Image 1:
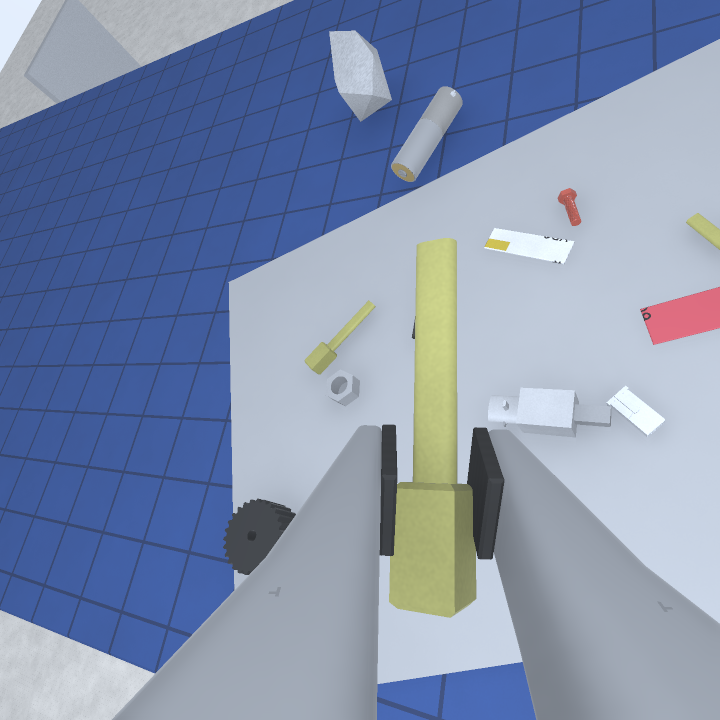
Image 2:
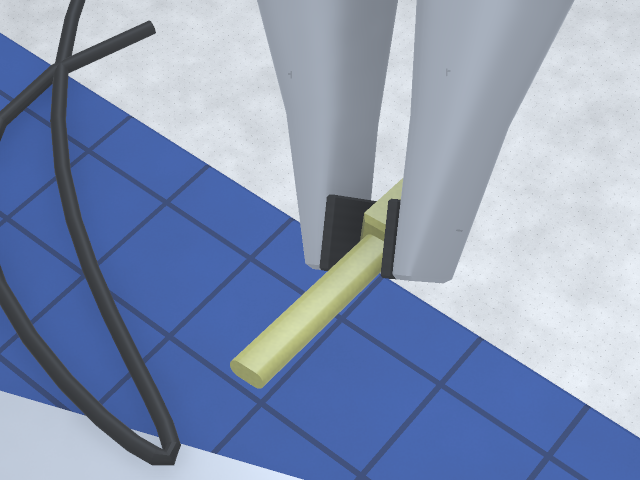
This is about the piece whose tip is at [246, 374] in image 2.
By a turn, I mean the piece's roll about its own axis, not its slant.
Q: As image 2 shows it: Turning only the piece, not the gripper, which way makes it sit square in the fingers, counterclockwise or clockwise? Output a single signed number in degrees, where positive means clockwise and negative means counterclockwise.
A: -27

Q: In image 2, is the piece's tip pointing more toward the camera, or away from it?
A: Toward

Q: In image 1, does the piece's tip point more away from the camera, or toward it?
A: Away

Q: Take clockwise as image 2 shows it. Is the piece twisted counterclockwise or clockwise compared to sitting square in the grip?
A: Clockwise
